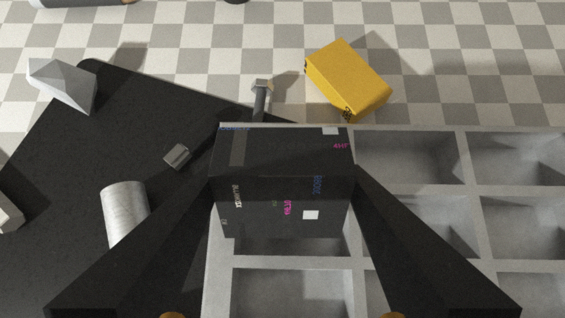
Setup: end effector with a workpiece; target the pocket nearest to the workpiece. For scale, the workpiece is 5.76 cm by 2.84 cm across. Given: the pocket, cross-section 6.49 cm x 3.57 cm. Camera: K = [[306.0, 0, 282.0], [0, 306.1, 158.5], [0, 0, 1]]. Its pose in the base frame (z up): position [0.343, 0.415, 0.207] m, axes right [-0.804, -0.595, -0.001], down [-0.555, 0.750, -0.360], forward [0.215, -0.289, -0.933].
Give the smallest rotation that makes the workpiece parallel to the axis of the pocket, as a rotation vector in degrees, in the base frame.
[-18, -13, 0]
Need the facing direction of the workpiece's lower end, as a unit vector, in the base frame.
[-0.23, 0.30, -0.93]
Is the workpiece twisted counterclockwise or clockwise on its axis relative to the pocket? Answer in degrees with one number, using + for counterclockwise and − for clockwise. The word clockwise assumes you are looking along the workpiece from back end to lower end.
1
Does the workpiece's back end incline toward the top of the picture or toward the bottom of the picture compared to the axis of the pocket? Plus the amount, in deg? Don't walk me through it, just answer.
22° up
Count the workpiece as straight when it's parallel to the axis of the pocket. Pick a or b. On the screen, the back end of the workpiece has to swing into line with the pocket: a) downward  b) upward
a
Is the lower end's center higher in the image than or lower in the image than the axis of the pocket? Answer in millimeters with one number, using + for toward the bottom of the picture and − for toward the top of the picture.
-2.5
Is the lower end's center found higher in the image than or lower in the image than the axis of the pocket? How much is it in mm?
2.5 mm higher
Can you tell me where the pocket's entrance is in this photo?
(292, 223)
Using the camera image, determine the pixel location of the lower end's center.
(282, 214)
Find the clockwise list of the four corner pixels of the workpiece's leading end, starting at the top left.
(231, 192), (333, 192), (340, 238), (225, 238)
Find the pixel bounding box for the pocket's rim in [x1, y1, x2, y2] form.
[233, 192, 351, 256]
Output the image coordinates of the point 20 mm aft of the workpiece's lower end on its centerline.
(282, 191)
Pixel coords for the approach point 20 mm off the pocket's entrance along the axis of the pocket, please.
(293, 216)
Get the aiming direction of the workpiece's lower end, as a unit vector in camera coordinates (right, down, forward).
[0.00, 0.69, 0.73]
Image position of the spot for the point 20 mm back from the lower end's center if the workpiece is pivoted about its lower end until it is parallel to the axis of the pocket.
(282, 206)
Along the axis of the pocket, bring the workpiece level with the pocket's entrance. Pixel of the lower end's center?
(282, 218)
